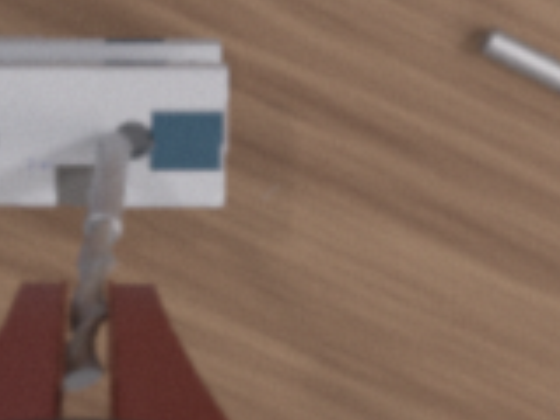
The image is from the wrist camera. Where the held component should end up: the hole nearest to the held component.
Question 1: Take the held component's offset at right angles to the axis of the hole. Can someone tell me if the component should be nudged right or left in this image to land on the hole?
It should be nudged right.
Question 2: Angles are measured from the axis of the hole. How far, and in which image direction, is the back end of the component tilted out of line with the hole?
3° to the left
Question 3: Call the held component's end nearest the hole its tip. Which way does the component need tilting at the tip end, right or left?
Left
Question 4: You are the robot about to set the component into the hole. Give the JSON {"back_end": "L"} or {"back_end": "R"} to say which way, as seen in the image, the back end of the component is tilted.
{"back_end": "L"}
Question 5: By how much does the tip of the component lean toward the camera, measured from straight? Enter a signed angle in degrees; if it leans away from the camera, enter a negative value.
6°
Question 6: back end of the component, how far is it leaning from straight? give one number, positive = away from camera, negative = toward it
+6°
